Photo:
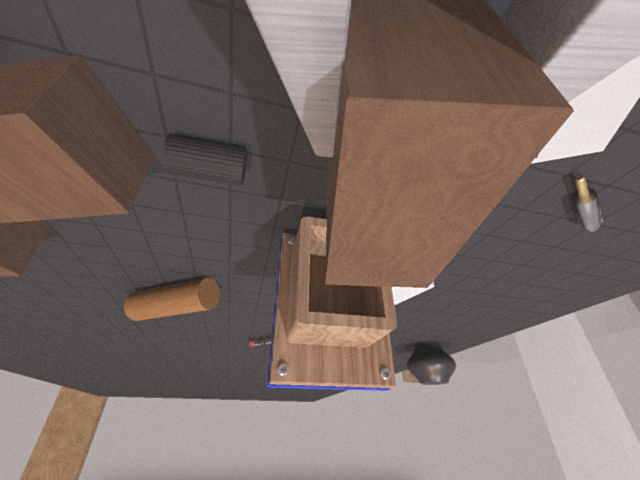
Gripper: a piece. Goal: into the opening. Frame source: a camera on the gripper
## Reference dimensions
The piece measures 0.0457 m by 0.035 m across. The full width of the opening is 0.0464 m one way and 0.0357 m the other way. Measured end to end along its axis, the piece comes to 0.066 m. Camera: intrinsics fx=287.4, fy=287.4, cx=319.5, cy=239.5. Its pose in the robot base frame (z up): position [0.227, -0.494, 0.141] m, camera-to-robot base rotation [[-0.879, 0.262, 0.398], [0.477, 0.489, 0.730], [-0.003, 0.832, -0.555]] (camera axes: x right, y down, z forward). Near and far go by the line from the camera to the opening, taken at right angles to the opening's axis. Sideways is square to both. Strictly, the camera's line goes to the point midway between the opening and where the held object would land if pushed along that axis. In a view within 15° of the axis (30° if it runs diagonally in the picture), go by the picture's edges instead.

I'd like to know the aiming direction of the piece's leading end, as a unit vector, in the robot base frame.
[0.51, 0.86, 0.00]
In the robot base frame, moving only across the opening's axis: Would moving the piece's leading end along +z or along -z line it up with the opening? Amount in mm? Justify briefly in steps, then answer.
Move right ≈ -0.9 mm, along [-0.64, 0.56, 0.52]
Move farther from the camera ≈ 2.1 mm, along [-0.39, 0.34, -0.86]
z: -0.9 × 0.52 + 2.1 × -0.86 = -2.3 mm
Final answer: -z, 2.3 mm
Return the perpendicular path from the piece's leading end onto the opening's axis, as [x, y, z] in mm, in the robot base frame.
[-0.2, 0.2, -2.3]
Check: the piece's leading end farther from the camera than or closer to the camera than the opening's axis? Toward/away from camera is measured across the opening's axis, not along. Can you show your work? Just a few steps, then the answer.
Leading end at (371, 232), opening at (345, 268)
Gap along the axis ≈ 34.7 mm
Pushed straight in, it lands at (345, 272)
Its miss has a component of 3.7 px closer to the camera
Scale that way ≈ 1.73 px/mm
Offset = 3.7 / 1.73 = 2.1 mm
Final answer: Closer
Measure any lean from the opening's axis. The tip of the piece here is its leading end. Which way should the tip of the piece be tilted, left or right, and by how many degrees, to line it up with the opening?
Left, 9 degrees
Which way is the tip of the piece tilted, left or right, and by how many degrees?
Right, 9 degrees
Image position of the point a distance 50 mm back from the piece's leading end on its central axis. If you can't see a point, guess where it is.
(409, 112)
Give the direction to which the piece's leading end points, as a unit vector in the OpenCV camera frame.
[-0.03, 0.56, 0.83]
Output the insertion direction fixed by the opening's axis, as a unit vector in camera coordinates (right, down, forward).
[-0.22, 0.54, 0.81]
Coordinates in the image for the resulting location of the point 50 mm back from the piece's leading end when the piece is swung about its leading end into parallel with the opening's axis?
(446, 117)
